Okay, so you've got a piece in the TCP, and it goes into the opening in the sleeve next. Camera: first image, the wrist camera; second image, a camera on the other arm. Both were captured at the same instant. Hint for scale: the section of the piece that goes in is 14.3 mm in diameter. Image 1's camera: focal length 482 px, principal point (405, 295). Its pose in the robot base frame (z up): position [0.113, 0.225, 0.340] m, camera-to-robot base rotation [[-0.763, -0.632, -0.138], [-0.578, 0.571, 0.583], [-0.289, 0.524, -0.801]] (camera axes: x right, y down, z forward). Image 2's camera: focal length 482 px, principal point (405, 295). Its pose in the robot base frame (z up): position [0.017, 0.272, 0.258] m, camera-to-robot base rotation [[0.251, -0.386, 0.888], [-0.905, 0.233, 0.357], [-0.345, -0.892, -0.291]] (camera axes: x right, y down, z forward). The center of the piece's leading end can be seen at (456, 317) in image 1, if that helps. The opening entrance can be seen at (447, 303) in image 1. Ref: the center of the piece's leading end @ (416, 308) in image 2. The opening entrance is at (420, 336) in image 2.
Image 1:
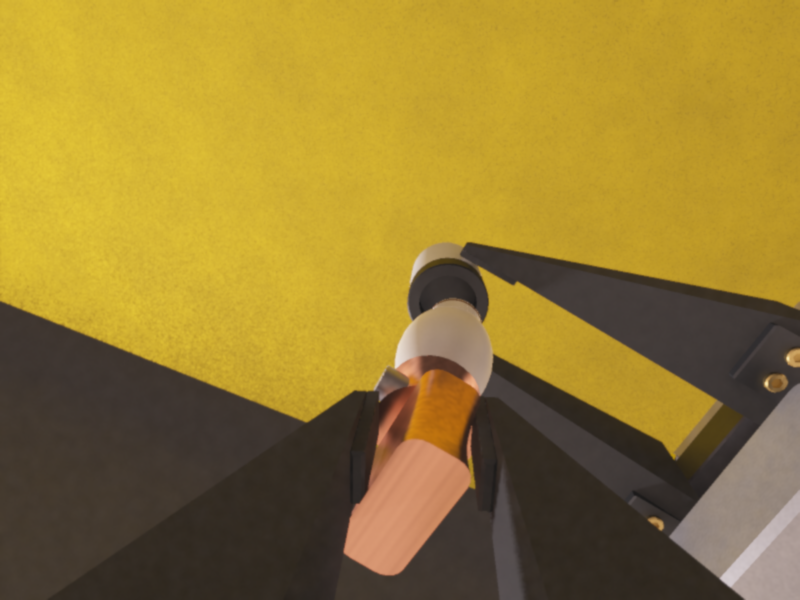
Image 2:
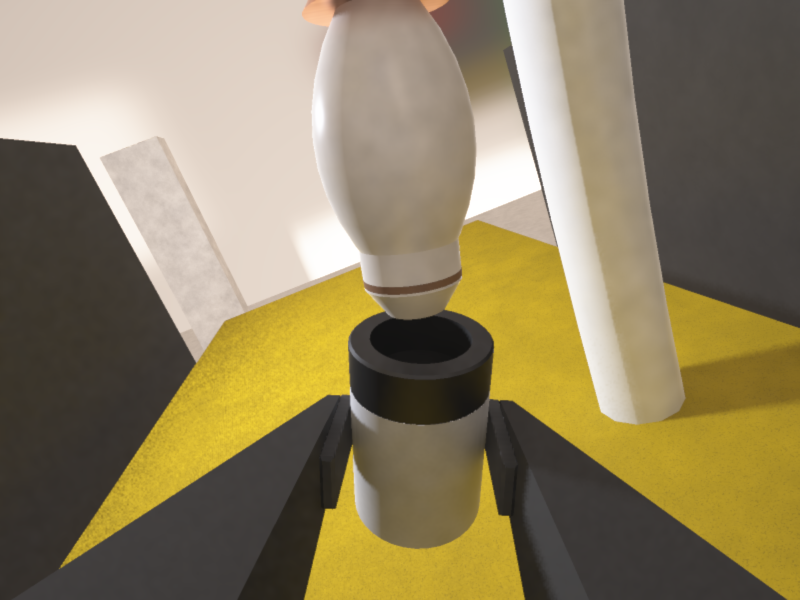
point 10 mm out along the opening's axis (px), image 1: (448, 315)
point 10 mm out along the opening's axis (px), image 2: (422, 278)
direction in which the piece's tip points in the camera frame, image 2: [0.13, 0.94, 0.30]
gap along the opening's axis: 6.3 mm
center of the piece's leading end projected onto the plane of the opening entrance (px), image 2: (416, 345)
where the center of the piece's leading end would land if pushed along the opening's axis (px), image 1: (455, 310)
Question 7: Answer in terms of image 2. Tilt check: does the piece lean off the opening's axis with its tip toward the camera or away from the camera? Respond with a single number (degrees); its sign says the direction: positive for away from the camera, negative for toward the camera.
-6
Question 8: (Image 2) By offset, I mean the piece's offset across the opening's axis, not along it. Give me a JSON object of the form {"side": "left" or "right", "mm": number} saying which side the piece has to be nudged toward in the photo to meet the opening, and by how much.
{"side": "right", "mm": 0.7}
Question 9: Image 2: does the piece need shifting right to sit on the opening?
yes
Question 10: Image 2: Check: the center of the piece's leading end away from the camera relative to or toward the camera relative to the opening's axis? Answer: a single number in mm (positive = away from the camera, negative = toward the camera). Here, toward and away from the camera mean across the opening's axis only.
-2.8
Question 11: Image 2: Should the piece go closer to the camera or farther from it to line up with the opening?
Farther
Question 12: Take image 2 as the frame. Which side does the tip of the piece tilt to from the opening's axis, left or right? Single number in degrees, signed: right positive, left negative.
8
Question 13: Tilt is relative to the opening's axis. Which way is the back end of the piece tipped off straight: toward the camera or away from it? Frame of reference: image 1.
The back end is tipped away from the camera.
